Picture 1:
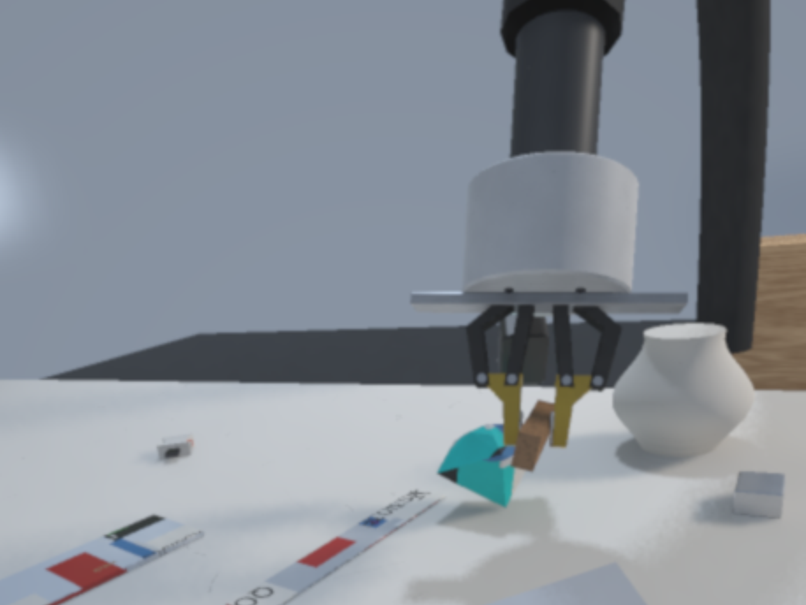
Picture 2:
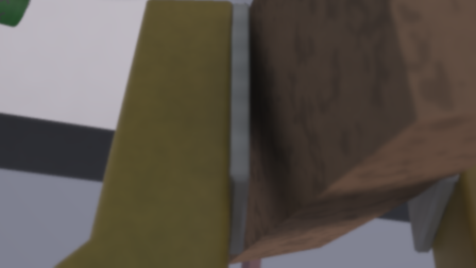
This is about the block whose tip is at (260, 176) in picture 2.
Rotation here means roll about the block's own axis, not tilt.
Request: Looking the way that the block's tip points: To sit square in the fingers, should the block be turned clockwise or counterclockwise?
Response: clockwise

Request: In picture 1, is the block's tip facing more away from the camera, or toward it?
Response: toward

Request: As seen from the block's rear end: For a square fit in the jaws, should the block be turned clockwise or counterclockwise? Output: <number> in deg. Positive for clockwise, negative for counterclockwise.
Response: 10

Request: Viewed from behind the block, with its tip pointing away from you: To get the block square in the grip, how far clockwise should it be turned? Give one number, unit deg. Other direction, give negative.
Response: 10
